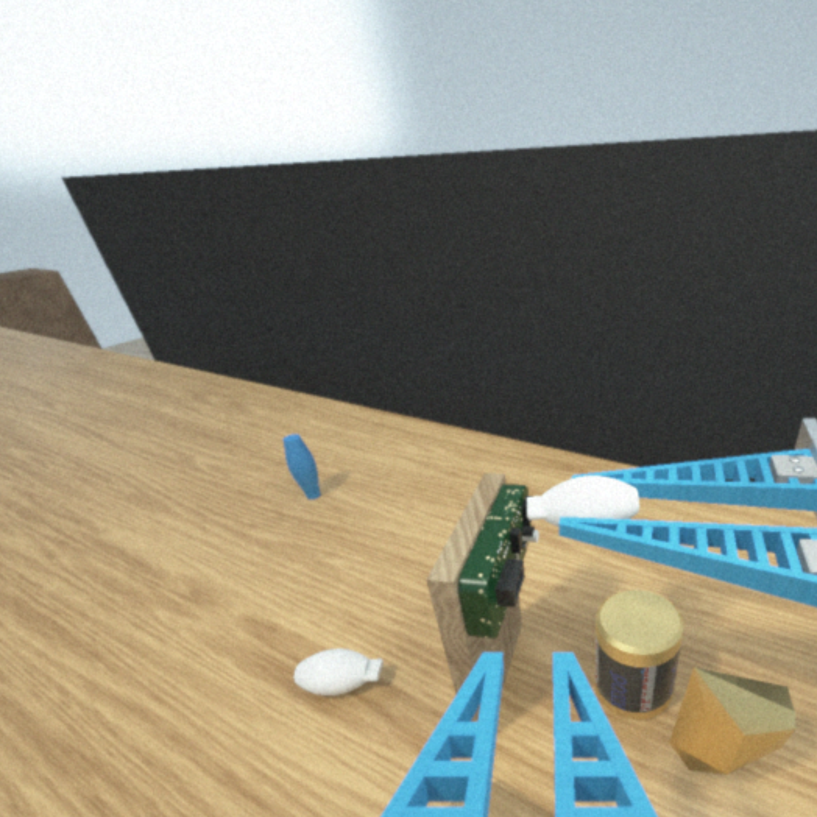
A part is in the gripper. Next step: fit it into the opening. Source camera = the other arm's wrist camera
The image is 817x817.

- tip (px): [527, 508]
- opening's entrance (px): [519, 583]
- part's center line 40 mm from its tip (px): [626, 501]
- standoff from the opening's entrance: 1.6 mm
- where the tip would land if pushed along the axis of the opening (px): [524, 508]
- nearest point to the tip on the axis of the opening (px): [523, 583]
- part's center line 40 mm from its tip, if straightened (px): [627, 515]

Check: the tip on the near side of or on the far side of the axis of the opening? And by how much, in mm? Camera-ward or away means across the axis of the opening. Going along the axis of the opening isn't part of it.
Hard to tell from this view: probably between 7.0 mm to the near side and 5.0 mm to the far side. A closer look or another angle would help.

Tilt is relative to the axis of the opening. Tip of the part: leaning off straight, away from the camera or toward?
Toward

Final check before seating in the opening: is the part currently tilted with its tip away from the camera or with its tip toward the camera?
It is tilted with its tip 10° toward the camera.

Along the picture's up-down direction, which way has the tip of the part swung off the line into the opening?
Downward

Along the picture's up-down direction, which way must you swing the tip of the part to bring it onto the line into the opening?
Upward
